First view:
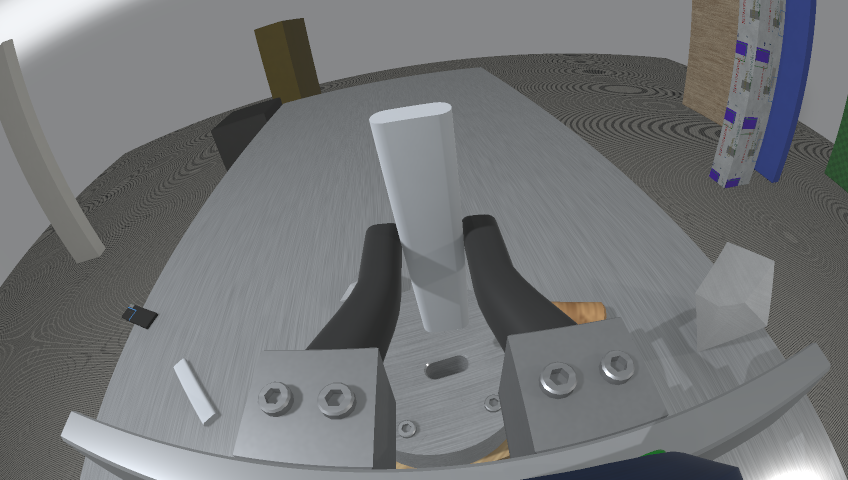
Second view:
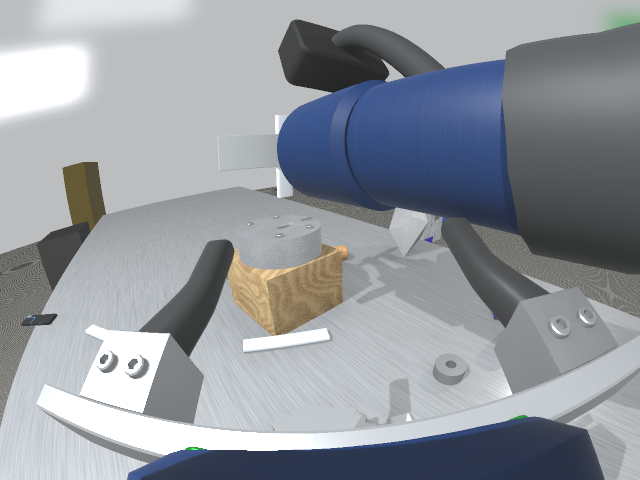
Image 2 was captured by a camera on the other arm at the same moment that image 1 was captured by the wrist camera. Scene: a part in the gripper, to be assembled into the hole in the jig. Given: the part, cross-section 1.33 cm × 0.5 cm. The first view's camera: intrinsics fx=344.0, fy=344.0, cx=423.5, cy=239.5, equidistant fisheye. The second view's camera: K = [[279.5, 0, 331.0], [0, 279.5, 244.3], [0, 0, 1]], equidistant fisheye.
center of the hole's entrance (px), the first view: (447, 366)
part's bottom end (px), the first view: (446, 323)
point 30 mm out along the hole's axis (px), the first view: (438, 313)
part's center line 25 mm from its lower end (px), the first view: (437, 269)
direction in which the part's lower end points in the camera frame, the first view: [0.14, 0.69, 0.71]
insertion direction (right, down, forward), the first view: [0.13, 0.77, 0.63]
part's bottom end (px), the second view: (285, 196)
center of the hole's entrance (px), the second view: (285, 226)
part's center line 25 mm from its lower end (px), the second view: (284, 165)
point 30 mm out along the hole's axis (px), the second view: (282, 189)
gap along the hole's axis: 25 mm
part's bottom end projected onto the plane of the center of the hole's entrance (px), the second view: (287, 225)
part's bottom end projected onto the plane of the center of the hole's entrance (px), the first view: (451, 364)

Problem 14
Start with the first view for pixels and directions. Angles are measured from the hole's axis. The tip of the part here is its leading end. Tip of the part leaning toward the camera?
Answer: No

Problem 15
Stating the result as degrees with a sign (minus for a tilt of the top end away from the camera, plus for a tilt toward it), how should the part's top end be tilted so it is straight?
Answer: -7°

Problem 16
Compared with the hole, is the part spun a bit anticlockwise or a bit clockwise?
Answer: clockwise

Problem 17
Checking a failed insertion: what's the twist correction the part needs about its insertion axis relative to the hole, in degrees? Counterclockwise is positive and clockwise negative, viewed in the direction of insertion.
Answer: 12°

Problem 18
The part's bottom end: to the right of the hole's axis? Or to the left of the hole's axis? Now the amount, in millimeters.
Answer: 2 mm right

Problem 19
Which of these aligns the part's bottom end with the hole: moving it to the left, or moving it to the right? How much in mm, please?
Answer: 2 mm left

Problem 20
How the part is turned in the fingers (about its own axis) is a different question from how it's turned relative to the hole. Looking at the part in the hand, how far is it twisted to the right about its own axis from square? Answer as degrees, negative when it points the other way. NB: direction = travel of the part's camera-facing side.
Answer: 0

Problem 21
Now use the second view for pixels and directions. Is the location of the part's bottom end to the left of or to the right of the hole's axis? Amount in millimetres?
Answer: 1 mm right

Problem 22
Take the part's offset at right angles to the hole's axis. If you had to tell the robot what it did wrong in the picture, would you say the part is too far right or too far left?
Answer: I'd say it's too far right.
